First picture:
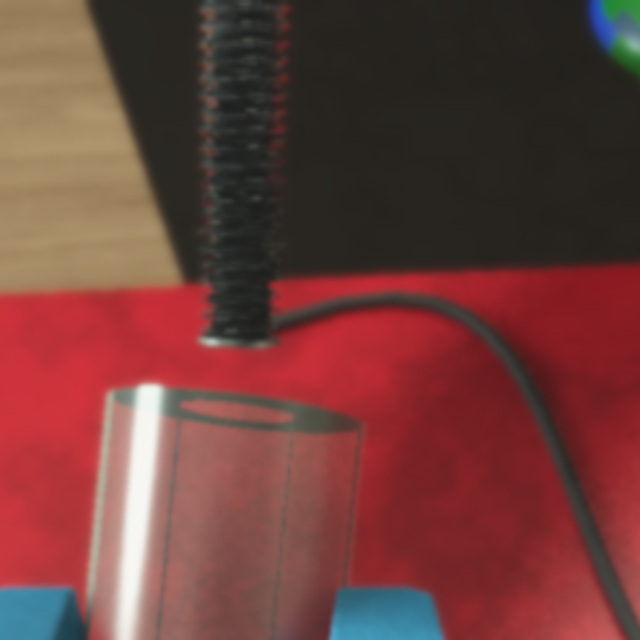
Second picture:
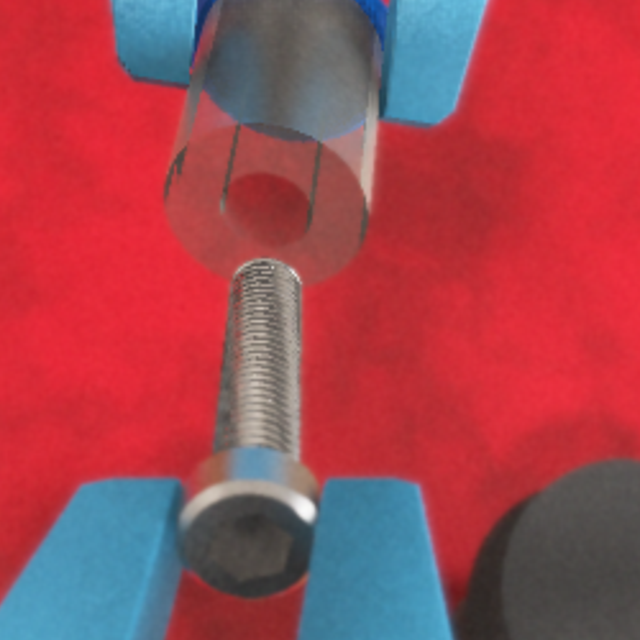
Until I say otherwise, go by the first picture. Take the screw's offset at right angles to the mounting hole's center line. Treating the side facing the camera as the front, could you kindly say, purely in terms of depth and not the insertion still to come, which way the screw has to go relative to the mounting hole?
Toward the front
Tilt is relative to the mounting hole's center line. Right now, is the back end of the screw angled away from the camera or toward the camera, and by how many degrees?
Toward the camera, 13.9 degrees
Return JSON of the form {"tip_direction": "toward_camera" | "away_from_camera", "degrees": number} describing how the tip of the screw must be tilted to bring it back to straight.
{"tip_direction": "toward_camera", "degrees": 13.9}
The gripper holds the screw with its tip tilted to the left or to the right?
The tip is tilted to the right.
